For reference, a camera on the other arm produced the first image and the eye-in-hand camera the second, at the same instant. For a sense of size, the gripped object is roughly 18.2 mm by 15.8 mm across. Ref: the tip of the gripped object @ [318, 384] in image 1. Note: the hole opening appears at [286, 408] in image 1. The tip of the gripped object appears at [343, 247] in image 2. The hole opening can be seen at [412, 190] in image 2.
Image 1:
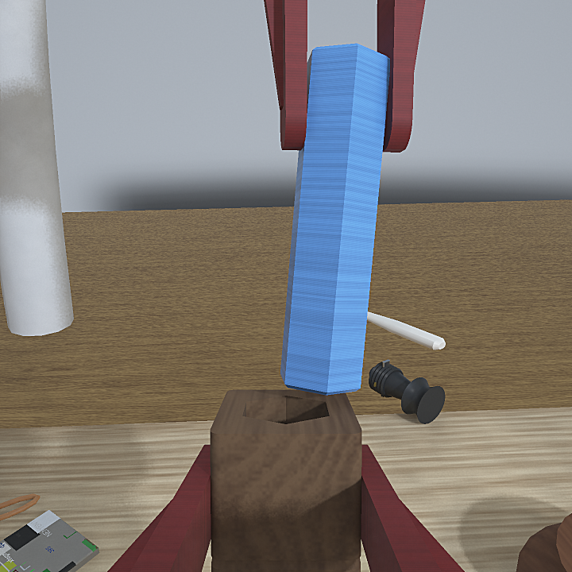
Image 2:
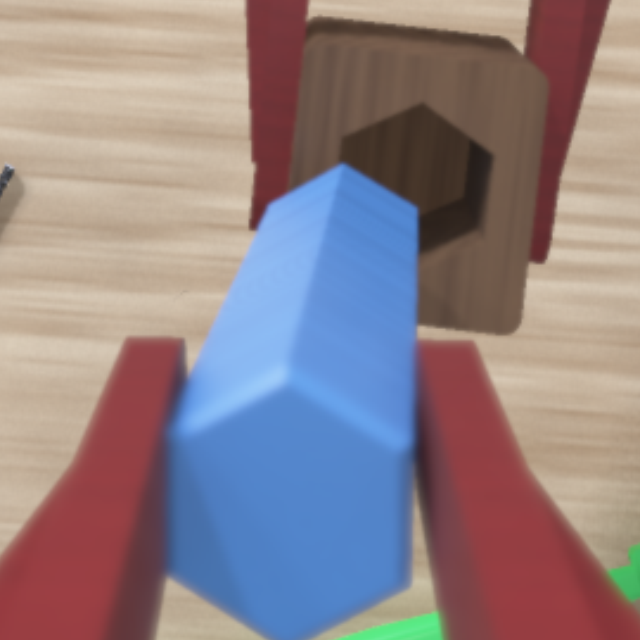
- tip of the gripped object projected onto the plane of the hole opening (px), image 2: [342, 239]
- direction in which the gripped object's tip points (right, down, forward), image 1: [-0.08, 0.99, 0.06]
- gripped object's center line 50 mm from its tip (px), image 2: [307, 412]
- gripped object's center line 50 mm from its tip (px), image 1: [339, 147]
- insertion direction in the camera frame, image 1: [0.00, 1.00, 0.06]
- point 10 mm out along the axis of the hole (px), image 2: [419, 212]

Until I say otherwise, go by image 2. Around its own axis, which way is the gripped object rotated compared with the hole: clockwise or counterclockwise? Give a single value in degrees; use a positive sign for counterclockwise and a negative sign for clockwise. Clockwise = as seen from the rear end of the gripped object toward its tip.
6

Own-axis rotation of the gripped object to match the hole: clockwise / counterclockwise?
clockwise
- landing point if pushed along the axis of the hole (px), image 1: [318, 399]

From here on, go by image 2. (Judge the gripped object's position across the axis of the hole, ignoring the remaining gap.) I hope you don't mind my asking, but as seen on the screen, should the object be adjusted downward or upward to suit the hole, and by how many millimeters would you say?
Upward, 5.4 mm
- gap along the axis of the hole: 3.4 mm
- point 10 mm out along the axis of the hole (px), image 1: [286, 359]

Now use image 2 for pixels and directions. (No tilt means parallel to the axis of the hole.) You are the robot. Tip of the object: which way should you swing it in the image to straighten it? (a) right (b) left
b

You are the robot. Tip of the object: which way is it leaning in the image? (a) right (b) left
a

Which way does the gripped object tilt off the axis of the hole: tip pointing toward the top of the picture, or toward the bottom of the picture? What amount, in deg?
down, 1°

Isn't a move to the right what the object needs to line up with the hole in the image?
Yes

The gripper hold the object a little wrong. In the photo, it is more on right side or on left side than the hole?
Left side
